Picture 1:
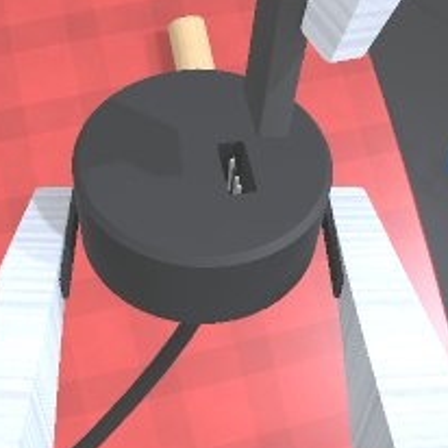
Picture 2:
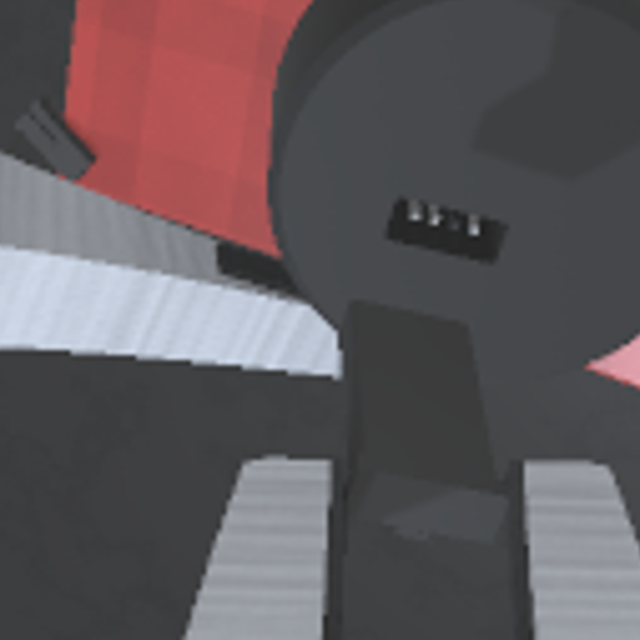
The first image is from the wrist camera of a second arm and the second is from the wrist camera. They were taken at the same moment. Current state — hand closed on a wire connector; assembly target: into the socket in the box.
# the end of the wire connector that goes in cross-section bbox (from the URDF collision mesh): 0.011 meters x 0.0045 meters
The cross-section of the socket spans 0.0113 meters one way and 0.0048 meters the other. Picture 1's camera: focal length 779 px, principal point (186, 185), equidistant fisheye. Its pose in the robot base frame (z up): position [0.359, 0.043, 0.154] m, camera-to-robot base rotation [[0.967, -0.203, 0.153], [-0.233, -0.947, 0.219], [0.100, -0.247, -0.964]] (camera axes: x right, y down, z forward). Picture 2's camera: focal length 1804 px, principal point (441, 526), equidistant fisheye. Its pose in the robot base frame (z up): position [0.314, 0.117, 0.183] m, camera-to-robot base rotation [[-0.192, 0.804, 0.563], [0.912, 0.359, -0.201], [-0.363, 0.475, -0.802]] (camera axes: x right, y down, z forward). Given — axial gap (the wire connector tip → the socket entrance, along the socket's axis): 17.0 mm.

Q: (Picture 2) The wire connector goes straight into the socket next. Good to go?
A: Not yet. Swing the wire connector's rear end 4.0° toward the camera, pivoting on its leading end. Shift the wire connector 5 mm right. Then slide it straight in.

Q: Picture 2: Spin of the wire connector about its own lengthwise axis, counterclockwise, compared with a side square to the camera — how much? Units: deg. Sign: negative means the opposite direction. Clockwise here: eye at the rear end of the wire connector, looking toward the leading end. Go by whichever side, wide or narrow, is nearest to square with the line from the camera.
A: -23.8

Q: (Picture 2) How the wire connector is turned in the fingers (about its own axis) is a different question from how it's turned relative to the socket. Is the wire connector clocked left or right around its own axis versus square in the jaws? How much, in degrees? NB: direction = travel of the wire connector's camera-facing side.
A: right, 16.9°
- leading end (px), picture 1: (264, 112)
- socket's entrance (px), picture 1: (236, 167)
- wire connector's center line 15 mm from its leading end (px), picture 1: (279, 30)
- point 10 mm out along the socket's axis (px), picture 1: (241, 125)
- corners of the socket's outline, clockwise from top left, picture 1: (216, 143), (243, 141), (257, 191), (229, 194)
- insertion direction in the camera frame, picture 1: [-0.02, 0.64, 0.77]
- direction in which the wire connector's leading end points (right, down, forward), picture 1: [-0.07, 0.68, 0.73]
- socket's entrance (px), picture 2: (446, 231)
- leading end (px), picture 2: (403, 329)
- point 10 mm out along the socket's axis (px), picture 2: (452, 282)
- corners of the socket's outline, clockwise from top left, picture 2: (397, 196), (509, 223), (494, 265), (383, 238)
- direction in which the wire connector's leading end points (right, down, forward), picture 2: [-0.09, -0.66, 0.75]
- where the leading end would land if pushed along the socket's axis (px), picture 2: (396, 239)
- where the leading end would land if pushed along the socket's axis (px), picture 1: (254, 186)

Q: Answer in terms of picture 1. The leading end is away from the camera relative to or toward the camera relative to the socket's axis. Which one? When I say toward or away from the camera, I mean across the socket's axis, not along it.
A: toward
